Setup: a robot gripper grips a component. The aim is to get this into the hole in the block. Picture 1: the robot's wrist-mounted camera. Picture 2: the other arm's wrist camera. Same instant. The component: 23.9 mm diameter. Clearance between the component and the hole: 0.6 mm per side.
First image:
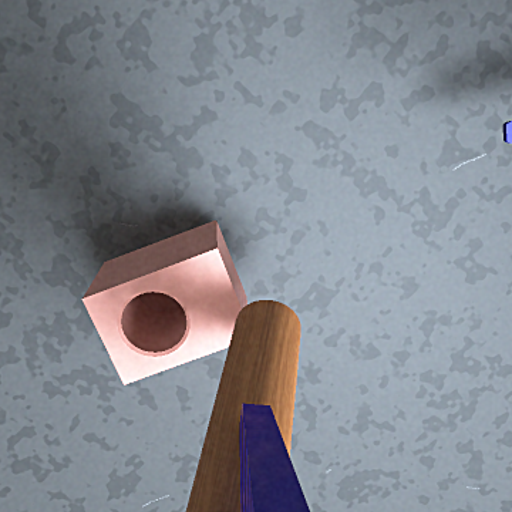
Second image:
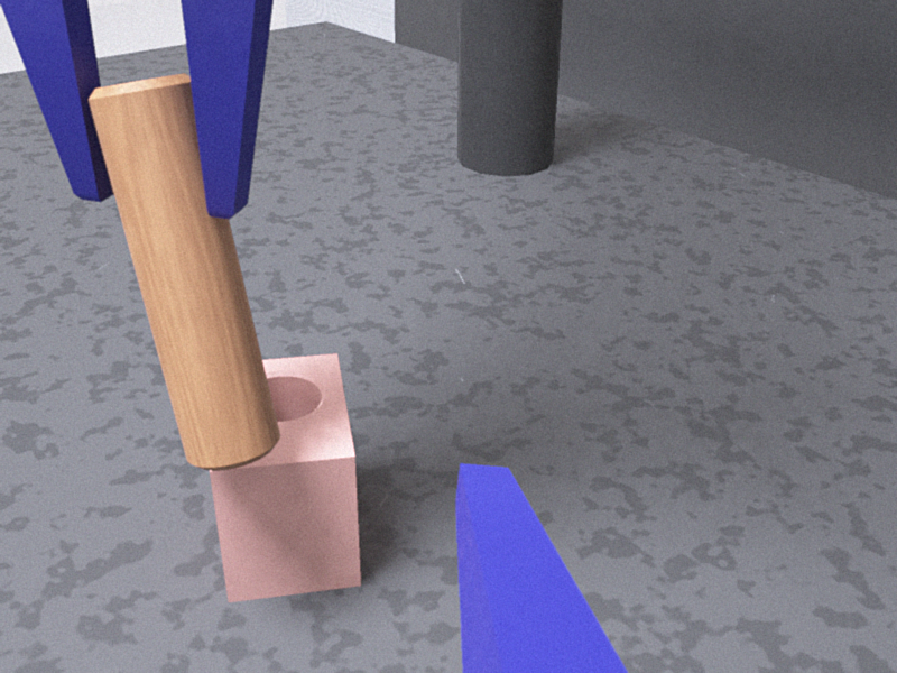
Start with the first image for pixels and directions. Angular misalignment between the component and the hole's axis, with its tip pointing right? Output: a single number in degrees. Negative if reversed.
11
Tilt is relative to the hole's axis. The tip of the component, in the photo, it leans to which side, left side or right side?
right
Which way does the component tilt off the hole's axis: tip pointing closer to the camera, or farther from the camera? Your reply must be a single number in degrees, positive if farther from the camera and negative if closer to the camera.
-13
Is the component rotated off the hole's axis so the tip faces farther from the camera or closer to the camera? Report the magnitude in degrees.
closer, 13°
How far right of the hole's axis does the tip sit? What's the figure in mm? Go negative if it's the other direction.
43
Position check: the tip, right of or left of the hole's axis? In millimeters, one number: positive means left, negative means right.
-43
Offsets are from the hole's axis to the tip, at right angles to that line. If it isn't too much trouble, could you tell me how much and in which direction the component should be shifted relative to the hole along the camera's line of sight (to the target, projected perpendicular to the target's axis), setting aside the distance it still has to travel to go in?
4 mm away from the camera
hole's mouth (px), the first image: (153, 323)
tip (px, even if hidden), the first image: (268, 324)
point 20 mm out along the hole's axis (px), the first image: (148, 346)
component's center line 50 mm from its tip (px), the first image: (251, 422)
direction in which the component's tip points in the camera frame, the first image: [0.14, -0.49, 0.86]
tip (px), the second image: (235, 453)
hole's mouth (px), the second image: (279, 395)
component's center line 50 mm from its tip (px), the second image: (187, 263)
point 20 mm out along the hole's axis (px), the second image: (274, 337)
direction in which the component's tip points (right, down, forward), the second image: [0.17, 0.94, 0.30]
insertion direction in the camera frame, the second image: [-0.01, 0.86, 0.51]
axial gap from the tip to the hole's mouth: 11 mm
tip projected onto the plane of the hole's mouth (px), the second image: (240, 487)
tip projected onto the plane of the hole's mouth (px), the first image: (265, 313)
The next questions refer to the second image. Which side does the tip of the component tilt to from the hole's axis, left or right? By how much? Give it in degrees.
right, 7°
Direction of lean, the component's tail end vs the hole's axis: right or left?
left
